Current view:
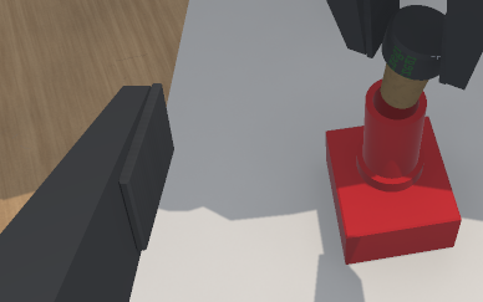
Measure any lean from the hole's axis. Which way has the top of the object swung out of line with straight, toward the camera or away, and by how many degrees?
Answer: Toward the camera, 2°

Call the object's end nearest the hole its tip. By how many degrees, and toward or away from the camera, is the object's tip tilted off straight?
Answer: 2 degrees, away from the camera.

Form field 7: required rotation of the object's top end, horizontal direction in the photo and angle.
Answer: Left, 9°

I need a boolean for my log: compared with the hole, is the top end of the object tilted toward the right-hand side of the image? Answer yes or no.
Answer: yes

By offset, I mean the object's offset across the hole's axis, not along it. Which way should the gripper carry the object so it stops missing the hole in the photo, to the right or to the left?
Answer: It should carry it to the left.

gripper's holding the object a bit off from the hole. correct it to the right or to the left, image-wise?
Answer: to the left
